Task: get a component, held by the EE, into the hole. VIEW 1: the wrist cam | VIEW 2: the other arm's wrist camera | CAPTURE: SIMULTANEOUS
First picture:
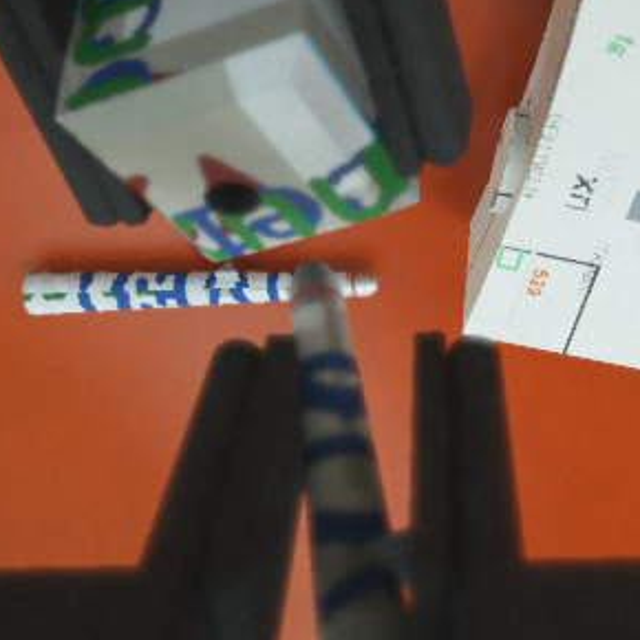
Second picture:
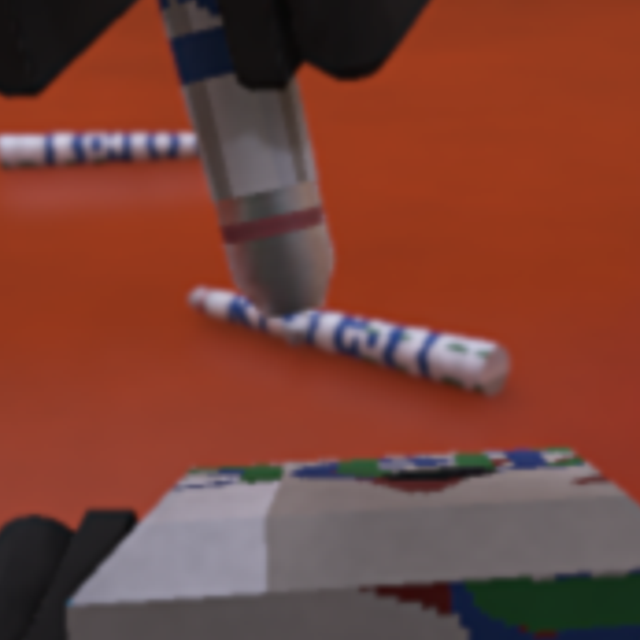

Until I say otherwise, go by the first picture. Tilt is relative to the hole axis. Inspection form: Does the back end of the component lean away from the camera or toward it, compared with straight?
The back end leans 9° toward the camera.
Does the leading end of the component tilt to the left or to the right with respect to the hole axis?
left
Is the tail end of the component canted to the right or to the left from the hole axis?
right
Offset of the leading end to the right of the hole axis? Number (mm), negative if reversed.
+7
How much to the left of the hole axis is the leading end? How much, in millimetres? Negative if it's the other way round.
-7
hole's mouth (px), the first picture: (232, 199)
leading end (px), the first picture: (312, 271)
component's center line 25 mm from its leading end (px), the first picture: (353, 559)
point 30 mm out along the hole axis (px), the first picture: (212, 559)
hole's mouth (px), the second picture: (439, 473)
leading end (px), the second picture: (293, 312)
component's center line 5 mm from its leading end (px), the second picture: (265, 192)
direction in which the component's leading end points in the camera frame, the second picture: [0.20, 0.96, 0.18]
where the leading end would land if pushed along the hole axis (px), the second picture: (302, 472)
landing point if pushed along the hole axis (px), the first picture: (312, 204)
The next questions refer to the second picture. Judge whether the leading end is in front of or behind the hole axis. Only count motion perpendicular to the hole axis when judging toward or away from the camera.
behind
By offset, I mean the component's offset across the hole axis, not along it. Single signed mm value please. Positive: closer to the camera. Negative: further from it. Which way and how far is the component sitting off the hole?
-3
